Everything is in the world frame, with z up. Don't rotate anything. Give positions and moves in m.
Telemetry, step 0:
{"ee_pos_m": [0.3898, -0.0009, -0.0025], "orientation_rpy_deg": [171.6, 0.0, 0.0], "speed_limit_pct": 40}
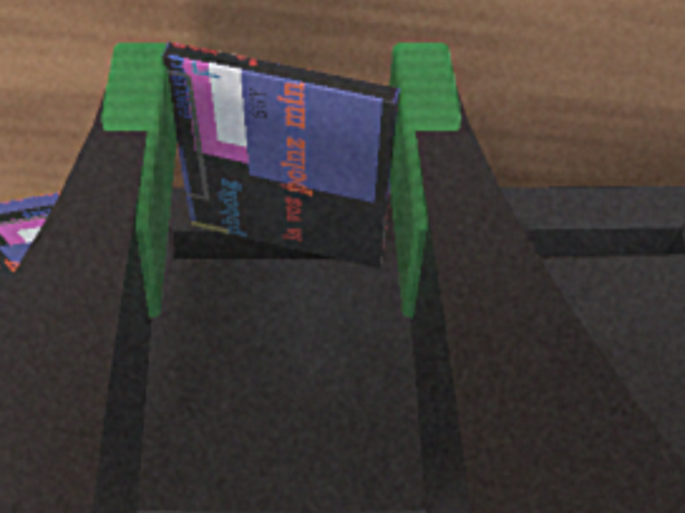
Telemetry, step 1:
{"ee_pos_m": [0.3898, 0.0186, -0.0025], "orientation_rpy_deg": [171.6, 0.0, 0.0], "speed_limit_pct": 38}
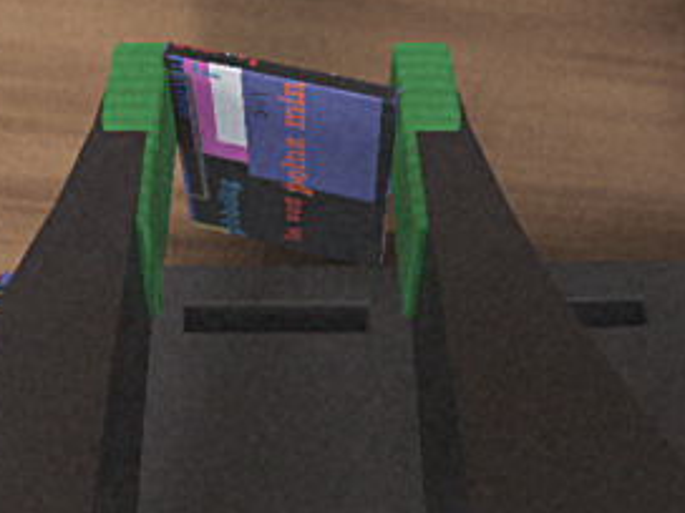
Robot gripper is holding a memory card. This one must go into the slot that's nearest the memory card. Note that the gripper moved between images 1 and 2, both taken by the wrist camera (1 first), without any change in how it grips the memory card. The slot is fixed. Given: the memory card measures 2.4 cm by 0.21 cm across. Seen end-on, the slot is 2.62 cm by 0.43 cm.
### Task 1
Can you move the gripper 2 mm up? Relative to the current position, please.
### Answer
[0.0000, 0.0000, 0.0020]
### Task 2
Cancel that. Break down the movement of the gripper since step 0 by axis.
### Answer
[0.0000, 0.0195, 0.0000]
